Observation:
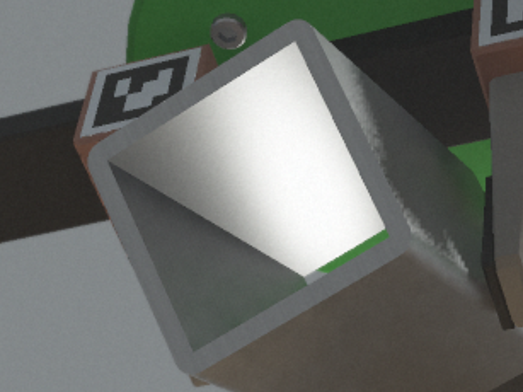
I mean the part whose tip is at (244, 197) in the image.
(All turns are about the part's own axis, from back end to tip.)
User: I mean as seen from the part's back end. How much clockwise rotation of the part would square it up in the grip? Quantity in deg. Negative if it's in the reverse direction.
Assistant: -18

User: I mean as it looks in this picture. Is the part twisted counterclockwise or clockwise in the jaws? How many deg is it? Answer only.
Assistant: counterclockwise, 18 degrees
